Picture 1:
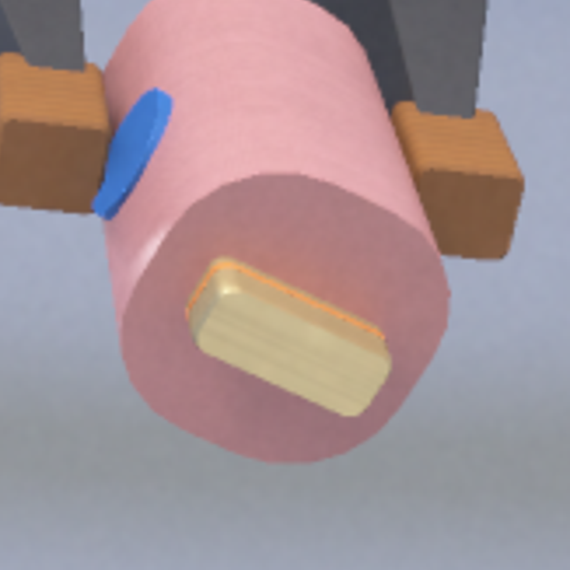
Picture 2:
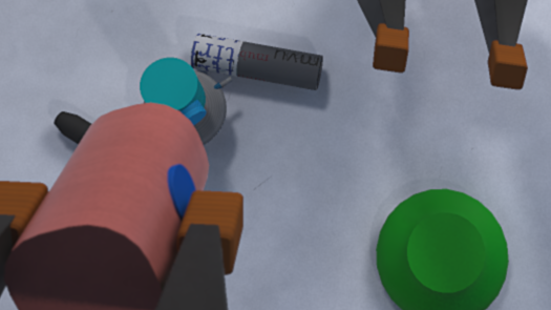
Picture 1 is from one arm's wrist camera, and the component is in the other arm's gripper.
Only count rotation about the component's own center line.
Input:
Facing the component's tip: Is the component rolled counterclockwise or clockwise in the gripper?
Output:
Clockwise

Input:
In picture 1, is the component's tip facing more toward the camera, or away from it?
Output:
Toward

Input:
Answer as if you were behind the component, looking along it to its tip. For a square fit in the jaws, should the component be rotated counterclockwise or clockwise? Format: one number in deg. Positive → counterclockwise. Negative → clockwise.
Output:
-20

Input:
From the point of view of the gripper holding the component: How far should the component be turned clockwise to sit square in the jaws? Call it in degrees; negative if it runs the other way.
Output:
20

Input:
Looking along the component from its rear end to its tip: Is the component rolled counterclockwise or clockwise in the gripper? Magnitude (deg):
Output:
Counterclockwise, 20°
